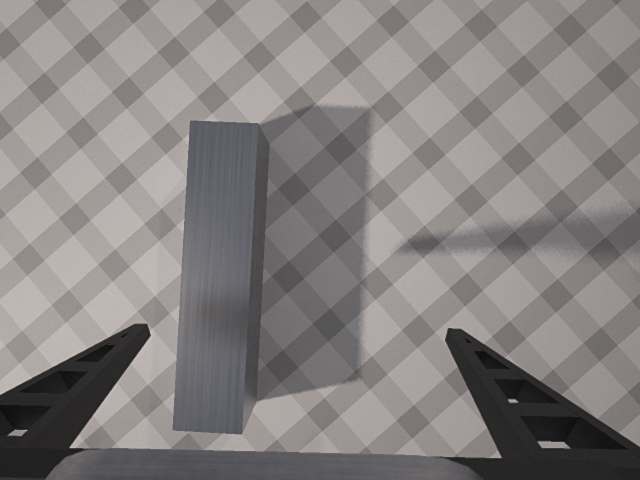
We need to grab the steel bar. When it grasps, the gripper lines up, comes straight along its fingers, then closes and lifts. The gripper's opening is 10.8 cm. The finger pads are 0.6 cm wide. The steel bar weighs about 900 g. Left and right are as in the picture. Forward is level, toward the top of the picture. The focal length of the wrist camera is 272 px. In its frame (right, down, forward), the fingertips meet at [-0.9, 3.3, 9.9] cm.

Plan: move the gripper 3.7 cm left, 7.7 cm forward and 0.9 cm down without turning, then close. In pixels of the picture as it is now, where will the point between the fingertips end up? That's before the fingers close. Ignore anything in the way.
[207, 131]

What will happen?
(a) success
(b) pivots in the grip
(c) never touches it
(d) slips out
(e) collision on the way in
c
